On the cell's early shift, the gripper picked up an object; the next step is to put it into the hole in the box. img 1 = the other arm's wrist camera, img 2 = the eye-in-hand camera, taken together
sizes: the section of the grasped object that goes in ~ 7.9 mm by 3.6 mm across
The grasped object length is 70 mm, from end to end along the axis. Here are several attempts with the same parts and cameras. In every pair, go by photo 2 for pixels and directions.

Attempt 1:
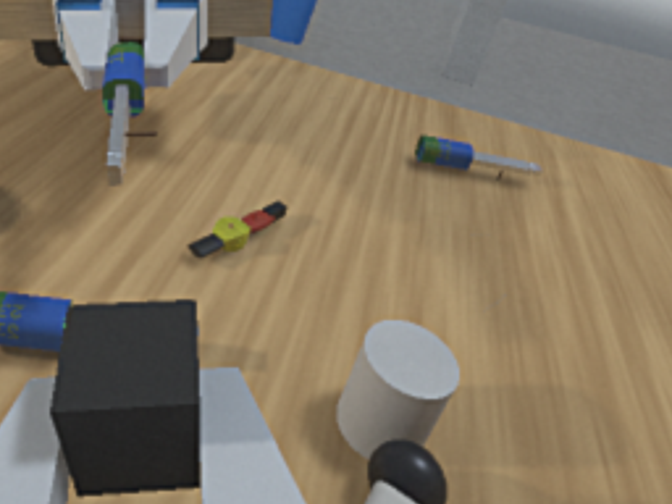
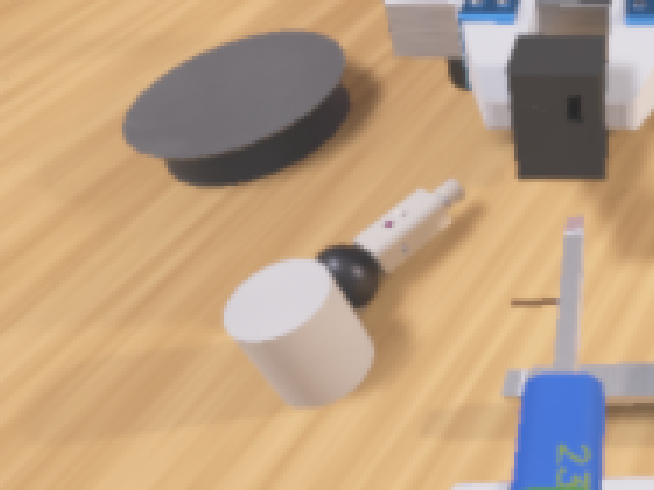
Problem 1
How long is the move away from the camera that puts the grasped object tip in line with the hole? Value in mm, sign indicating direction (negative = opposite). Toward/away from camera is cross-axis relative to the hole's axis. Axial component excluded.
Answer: -0.5

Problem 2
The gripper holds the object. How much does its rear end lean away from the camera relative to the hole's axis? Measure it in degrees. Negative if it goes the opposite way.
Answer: +4.5

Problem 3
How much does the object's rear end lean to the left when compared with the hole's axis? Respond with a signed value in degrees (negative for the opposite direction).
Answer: -1.9
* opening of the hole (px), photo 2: x=573, y=108
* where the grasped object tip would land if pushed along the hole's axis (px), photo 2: x=589, y=112
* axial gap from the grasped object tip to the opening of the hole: 48.9 mm

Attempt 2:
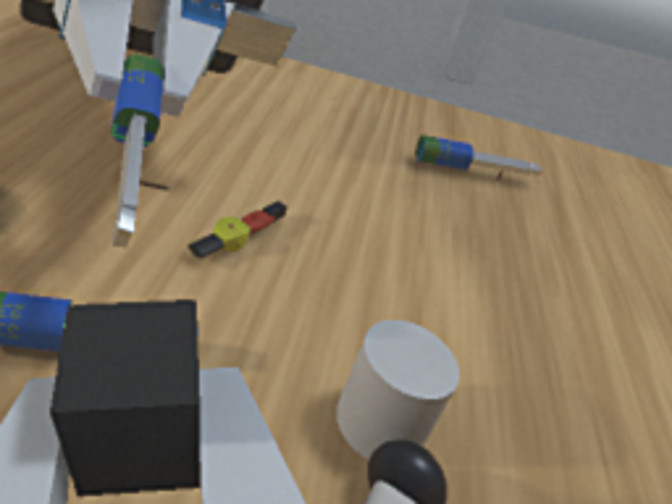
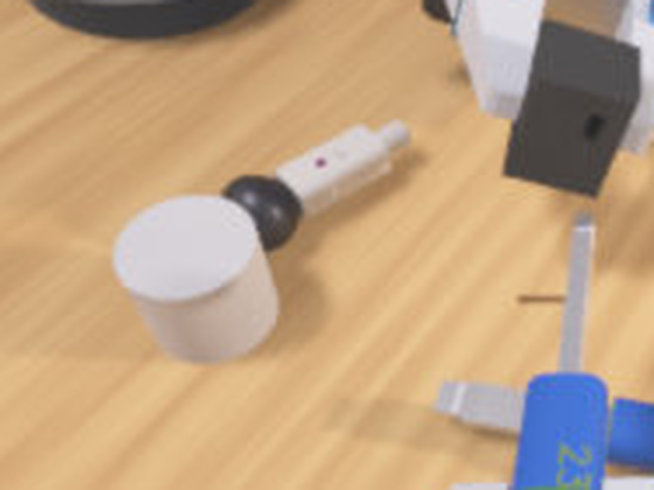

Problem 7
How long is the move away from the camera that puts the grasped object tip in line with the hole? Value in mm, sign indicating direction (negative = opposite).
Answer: -3.1

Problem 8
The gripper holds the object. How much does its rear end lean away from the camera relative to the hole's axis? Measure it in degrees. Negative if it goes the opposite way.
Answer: -3.2

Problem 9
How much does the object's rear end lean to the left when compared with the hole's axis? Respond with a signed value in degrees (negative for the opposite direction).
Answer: +0.7
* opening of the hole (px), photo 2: x=593, y=128
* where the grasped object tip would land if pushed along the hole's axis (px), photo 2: x=592, y=138
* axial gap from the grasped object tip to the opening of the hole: 27.9 mm

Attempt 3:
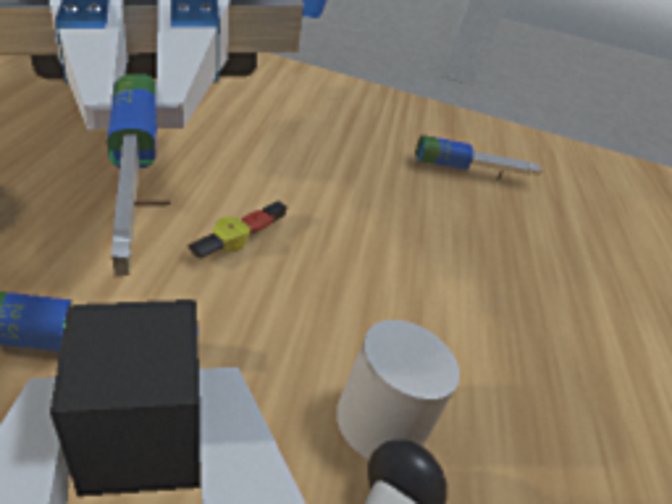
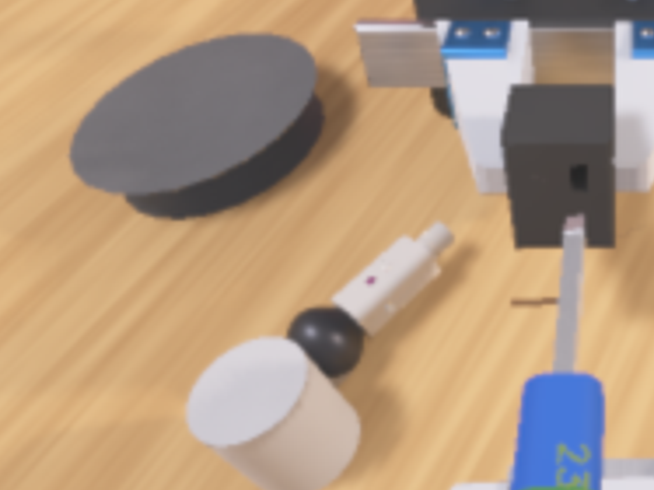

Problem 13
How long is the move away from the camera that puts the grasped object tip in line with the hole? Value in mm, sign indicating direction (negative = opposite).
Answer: 0.0

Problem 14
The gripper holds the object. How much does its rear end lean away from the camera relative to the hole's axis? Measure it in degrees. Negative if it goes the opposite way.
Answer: 0.0

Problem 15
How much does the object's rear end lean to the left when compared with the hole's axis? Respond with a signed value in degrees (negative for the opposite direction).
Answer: 0.0
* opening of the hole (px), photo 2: x=579, y=178
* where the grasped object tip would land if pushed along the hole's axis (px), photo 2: x=579, y=178
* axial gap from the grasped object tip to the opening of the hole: 16.7 mm
